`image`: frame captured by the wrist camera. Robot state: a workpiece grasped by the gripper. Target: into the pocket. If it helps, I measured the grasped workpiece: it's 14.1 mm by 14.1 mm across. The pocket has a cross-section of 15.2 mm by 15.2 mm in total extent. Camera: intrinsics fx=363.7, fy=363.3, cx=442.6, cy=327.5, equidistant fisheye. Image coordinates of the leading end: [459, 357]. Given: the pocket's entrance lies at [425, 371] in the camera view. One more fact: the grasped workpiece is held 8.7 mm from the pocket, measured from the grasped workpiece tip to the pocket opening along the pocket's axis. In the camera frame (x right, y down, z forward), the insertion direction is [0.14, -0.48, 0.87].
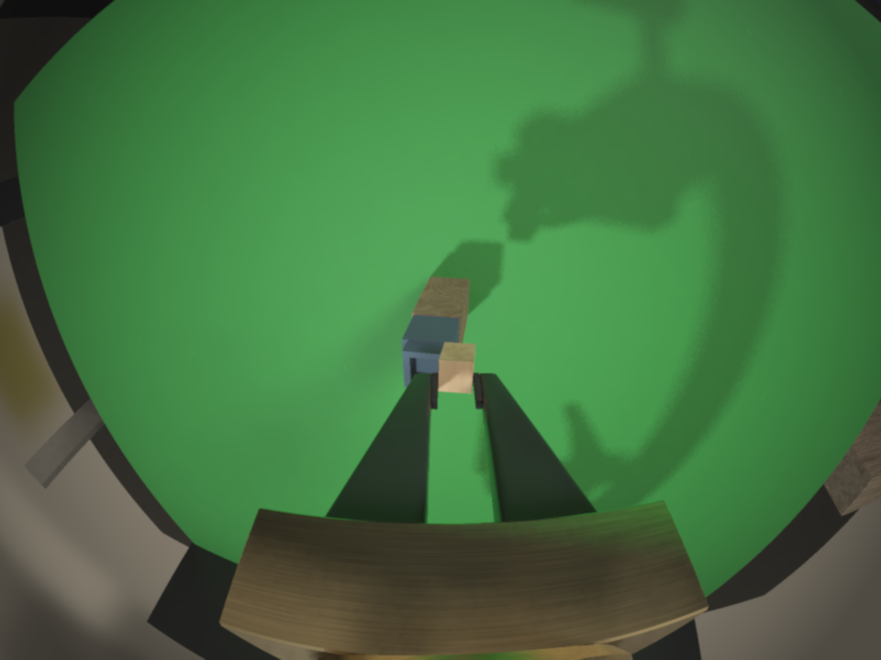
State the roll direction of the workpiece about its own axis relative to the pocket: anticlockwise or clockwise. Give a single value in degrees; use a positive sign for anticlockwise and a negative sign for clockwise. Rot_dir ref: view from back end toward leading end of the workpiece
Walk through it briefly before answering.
Across its leading end, its midline runs from [444, 356] to [474, 358]
Matched to the pocket, that would run from [444, 355] to [474, 358]
So it's rolled about 0°
Answer: 0
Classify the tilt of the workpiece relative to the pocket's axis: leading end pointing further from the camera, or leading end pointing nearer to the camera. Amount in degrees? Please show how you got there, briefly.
If it were straight, the workpiece would be seen about 34° from end-on
It's seen about 23° from end-on
Its back end leans 34 - 23 = 11° nearer to the camera, so its leading end points further from the camera
Answer: 11° further
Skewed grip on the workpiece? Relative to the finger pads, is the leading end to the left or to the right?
right
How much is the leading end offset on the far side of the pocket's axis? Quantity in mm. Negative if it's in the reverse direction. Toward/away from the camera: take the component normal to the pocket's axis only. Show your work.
Leading end at [459, 357], pocket at [425, 371]
Gap along the axis ≈ 8.7 mm
Pushed straight in, it lands at [461, 347]
Its miss has a component of 32.9 px nearer to the camera
Scale that way ≈ 1.65 px/mm
Offset = 32.9 / 1.65 = 19.9 mm
Answer: -19.9
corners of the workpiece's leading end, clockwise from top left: [444, 341], [475, 343], [473, 371], [443, 369]
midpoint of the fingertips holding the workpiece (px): [455, 377]
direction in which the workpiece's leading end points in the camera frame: [0.12, -0.30, 0.95]
